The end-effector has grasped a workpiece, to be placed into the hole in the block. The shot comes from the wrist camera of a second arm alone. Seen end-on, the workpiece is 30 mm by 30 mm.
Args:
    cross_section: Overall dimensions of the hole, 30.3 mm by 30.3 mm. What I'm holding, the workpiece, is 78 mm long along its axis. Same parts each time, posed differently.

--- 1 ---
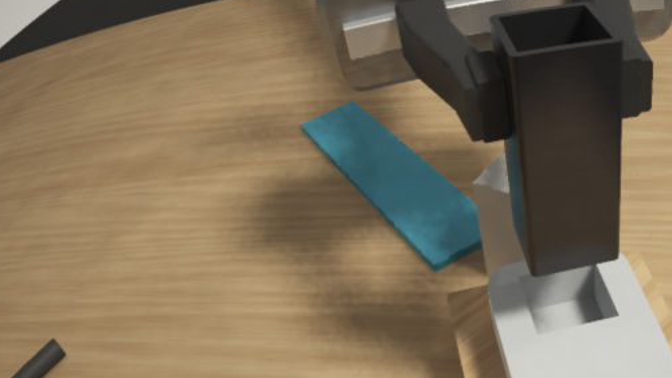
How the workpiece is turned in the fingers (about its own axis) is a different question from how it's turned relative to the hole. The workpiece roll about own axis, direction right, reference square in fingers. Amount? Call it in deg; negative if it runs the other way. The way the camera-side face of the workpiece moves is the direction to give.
0.0
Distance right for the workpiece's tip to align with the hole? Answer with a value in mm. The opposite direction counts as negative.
0
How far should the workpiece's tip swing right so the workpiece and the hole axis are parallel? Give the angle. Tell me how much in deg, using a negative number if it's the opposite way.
0.0
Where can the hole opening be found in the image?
[567, 295]
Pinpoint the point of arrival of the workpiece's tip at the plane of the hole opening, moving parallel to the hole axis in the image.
[567, 295]

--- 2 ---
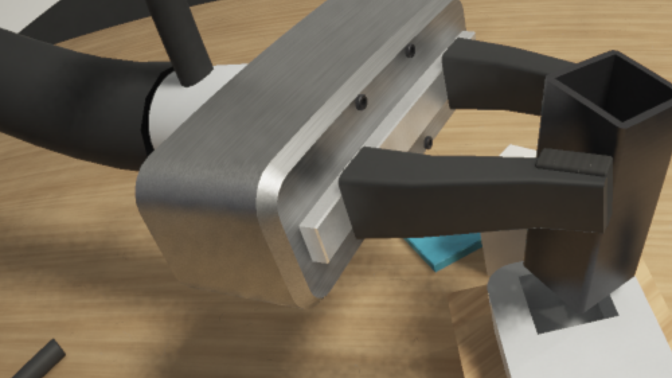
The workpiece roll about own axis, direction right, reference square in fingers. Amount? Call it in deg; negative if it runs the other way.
-30.1
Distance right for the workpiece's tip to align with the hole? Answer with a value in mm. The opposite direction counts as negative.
-5
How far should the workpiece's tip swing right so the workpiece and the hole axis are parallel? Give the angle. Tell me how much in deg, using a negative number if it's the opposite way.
9.2
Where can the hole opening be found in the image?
[567, 295]
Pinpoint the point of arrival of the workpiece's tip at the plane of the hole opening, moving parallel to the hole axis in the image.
[580, 292]

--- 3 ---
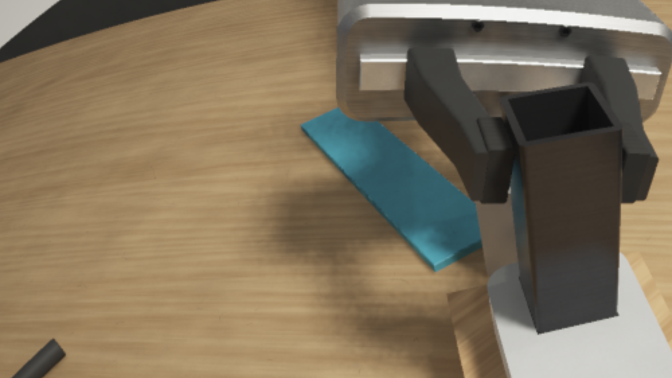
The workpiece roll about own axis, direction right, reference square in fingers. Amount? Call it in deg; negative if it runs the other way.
0.0
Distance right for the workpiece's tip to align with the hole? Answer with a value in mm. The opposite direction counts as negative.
0
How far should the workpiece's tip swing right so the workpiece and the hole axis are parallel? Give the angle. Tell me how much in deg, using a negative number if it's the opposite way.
0.1
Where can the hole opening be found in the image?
[567, 295]
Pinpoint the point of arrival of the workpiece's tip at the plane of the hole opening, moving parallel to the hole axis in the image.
[567, 295]

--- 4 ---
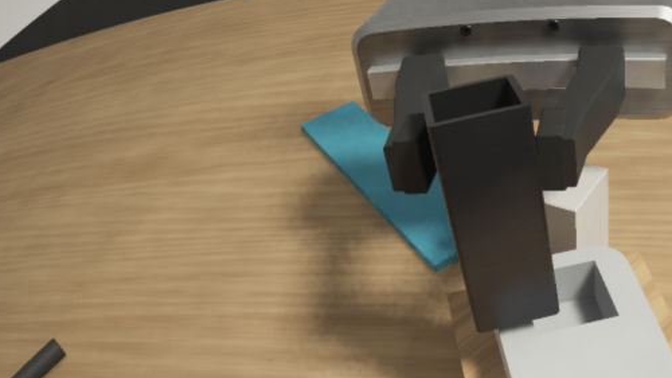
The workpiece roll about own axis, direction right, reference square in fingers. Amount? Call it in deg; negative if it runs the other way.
19.4
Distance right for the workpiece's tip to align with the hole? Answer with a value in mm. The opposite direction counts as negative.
21
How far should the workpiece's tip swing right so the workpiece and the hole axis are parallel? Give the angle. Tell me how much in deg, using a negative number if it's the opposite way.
-3.0
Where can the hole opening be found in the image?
[567, 295]
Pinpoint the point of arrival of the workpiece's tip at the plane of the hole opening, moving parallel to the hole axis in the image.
[512, 305]

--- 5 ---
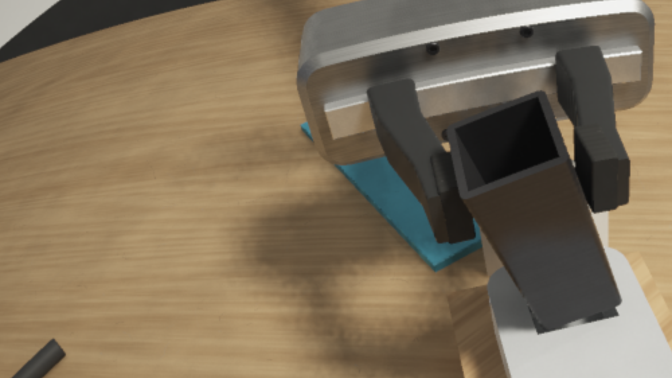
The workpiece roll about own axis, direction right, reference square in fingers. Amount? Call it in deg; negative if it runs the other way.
-1.6
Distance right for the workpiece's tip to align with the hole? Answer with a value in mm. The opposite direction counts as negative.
-2
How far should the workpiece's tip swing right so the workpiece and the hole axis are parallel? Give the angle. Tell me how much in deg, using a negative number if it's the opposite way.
-12.5
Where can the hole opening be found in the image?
[567, 295]
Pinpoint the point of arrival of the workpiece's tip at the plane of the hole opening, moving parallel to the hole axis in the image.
[573, 296]

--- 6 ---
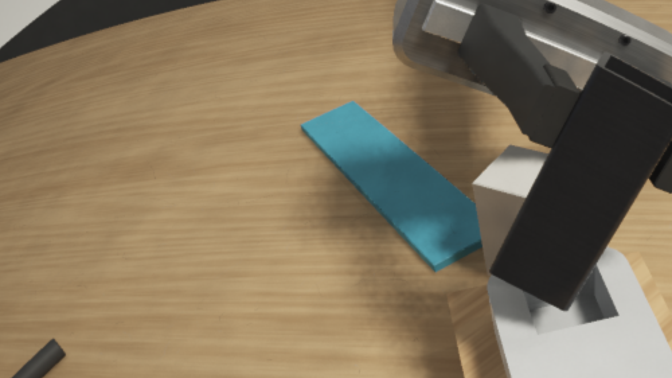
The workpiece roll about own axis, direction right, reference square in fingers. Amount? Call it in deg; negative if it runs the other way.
-22.9
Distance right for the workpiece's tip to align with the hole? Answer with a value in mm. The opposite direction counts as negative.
11
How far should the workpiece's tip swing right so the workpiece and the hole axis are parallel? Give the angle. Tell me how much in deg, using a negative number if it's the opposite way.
29.2
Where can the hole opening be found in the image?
[567, 295]
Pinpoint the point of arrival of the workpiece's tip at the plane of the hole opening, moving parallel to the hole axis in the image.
[538, 300]

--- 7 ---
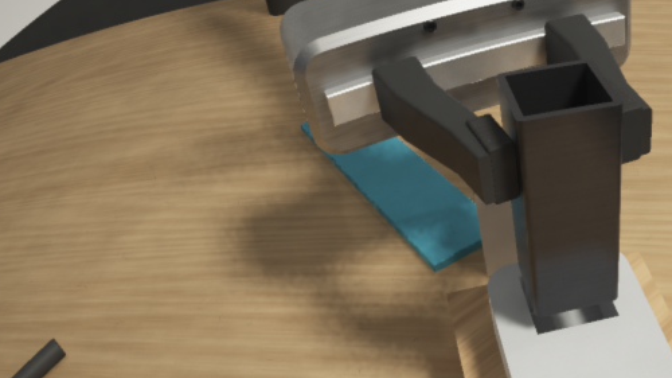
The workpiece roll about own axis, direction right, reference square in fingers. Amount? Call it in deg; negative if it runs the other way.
-10.7
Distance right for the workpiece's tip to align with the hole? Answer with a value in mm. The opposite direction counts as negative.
0
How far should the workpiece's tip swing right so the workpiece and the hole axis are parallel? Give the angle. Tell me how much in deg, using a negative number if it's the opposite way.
0.0
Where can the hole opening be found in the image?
[567, 295]
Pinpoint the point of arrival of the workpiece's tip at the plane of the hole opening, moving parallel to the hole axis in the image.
[567, 295]

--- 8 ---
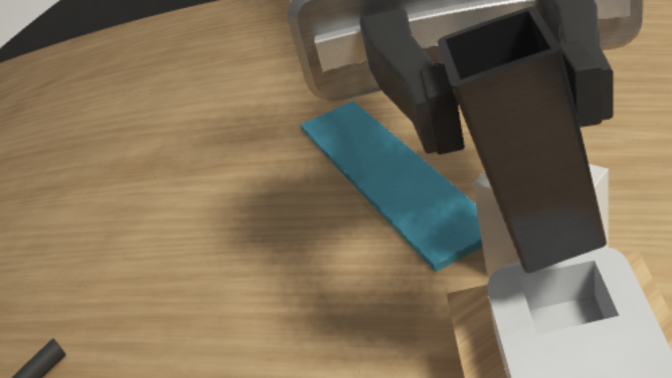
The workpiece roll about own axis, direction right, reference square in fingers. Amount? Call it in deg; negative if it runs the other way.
0.3
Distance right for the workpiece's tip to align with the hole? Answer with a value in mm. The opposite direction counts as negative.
3
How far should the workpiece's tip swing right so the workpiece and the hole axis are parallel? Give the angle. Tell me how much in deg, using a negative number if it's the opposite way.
-9.5
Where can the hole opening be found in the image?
[567, 295]
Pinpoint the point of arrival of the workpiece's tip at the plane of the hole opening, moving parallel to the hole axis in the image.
[558, 280]
